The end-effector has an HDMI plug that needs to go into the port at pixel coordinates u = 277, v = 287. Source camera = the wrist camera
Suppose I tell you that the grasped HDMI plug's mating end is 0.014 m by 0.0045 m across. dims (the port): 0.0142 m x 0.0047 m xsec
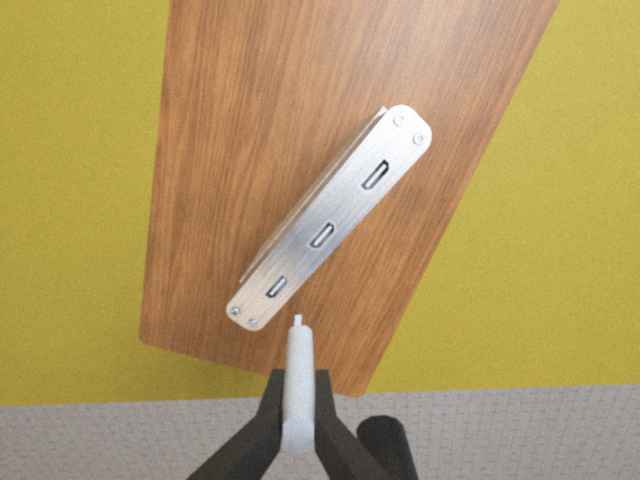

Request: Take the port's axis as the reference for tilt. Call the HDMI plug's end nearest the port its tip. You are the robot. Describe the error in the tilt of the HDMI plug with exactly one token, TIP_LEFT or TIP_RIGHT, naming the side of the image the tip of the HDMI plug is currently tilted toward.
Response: TIP_LEFT
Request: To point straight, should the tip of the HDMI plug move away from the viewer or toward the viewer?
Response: away
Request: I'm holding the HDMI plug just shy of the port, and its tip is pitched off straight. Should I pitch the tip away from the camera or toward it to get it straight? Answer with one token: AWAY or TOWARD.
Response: AWAY
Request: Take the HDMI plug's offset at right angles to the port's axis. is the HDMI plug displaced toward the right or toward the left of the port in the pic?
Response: toward the right
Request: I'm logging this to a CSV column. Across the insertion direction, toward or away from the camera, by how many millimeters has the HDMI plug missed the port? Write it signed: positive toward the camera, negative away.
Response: -7.1
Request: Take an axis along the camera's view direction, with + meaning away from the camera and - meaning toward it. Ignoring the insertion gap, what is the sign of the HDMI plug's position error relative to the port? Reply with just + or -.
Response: +
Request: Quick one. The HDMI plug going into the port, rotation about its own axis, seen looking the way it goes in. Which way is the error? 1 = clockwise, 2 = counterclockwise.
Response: 2
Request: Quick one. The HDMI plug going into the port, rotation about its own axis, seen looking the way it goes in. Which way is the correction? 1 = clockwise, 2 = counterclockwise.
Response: 1
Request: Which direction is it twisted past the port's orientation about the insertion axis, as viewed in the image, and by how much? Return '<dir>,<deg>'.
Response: counterclockwise,39
